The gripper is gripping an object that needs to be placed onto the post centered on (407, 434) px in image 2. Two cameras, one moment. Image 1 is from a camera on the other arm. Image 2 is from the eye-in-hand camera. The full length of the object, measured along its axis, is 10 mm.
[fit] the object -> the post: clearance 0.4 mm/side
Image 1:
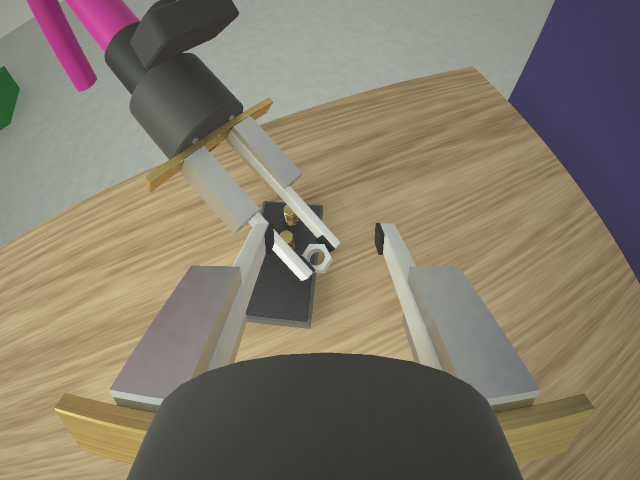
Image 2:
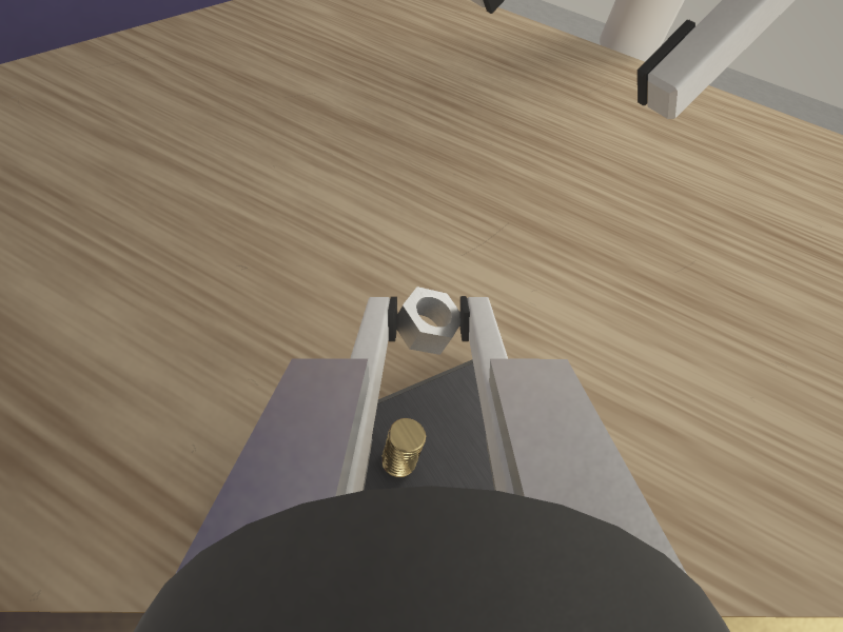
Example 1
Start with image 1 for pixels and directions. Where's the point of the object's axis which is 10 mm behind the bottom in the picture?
(316, 257)

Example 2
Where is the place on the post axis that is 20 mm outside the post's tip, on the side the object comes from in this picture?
(283, 225)

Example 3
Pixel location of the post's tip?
(286, 236)

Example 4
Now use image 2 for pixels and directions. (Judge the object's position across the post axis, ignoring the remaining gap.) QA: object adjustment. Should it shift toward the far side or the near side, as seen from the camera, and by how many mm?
Near side, 35 mm

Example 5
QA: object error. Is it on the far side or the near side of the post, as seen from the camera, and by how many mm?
Far side, 35 mm

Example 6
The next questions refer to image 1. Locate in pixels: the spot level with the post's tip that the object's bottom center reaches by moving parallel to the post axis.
(318, 264)

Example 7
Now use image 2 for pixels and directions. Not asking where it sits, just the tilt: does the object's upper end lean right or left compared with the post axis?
right

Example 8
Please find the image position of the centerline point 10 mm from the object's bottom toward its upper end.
(434, 312)

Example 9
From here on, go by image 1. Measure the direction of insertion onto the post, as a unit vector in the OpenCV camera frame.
[0.01, 0.43, 0.90]

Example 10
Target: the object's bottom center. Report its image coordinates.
(318, 260)

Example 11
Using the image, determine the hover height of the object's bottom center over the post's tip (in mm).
9 mm

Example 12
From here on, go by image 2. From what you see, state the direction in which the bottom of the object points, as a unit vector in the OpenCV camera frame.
[-0.37, 0.60, 0.71]

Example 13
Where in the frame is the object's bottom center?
(422, 329)

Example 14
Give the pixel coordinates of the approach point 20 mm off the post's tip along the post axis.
(418, 399)

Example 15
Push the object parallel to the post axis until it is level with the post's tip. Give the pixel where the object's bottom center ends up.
(418, 346)
